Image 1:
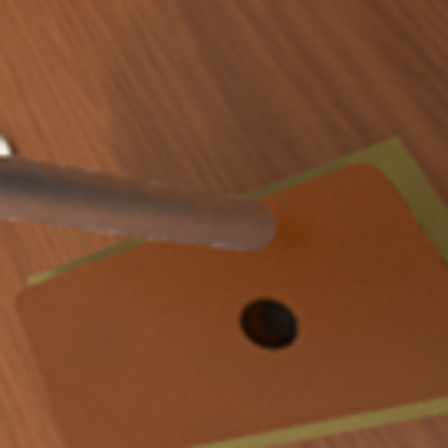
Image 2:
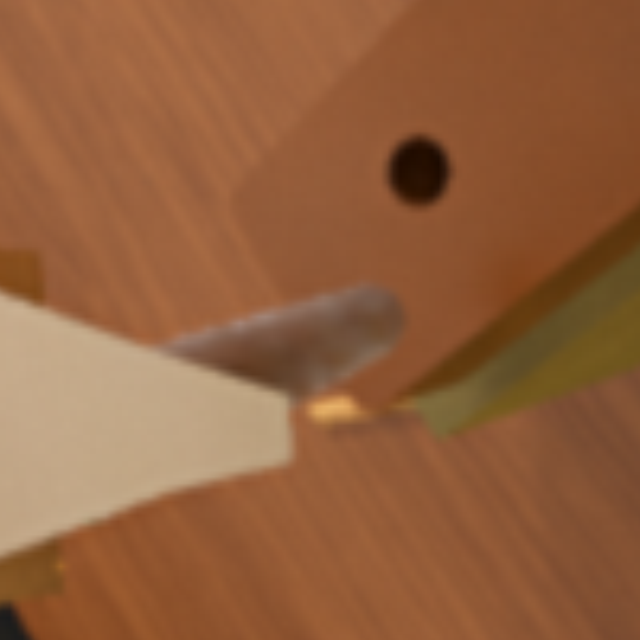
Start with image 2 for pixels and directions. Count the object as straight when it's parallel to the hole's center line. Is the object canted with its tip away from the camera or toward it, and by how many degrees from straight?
Tip away from the camera, 22°
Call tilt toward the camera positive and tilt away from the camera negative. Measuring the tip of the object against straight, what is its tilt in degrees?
-22°
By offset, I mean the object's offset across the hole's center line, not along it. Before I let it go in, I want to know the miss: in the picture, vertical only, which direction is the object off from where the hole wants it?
Down
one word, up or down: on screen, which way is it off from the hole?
down
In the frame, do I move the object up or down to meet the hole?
up
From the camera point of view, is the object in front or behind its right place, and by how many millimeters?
In front, 1.1 mm
